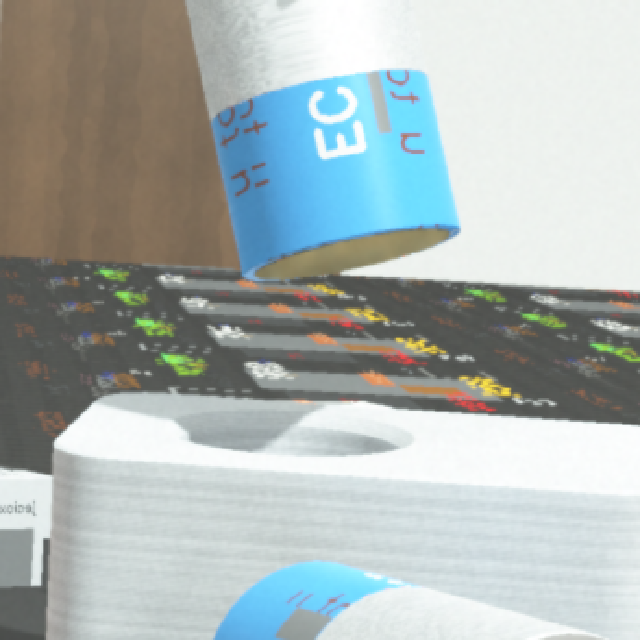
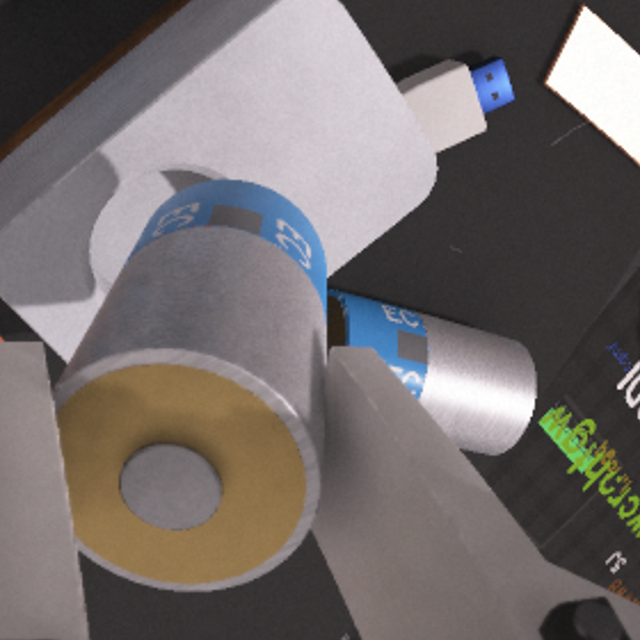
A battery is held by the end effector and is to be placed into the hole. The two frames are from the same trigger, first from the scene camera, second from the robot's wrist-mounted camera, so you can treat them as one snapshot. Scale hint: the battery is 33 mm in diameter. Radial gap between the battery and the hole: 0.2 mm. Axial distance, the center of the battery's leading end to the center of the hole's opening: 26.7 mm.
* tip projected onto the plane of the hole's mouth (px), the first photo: [343, 432]
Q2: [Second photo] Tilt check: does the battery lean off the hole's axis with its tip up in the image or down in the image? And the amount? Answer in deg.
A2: 1° up
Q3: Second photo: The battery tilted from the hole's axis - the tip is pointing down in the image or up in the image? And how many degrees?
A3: 1° up
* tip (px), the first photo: [352, 255]
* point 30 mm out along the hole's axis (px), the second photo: [211, 319]
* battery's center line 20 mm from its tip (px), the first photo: [324, 124]
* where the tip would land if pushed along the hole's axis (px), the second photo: [193, 217]
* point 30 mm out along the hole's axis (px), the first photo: [299, 232]
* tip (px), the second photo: [231, 271]
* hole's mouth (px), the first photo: [289, 432]
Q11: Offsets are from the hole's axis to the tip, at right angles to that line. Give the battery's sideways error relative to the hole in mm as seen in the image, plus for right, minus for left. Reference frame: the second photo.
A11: +3.3 mm
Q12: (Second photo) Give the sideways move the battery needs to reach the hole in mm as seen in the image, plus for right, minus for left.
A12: -3.3 mm
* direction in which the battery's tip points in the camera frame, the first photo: [0.21, 0.98, -0.07]
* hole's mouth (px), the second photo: [173, 252]
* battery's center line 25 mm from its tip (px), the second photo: [213, 336]
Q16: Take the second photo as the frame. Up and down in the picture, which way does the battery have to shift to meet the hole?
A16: Down
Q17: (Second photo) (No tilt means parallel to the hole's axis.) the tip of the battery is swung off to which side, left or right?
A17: right
